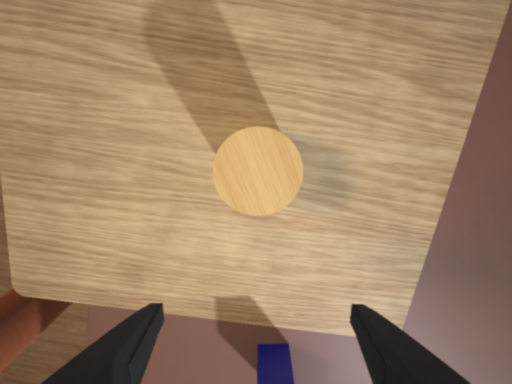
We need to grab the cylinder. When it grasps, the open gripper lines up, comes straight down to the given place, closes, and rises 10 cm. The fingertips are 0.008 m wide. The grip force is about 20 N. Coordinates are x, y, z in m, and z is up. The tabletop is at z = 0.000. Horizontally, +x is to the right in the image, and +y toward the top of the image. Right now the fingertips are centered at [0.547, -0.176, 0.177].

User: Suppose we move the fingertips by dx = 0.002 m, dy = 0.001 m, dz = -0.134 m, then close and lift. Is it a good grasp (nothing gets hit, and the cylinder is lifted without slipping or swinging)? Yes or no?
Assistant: No
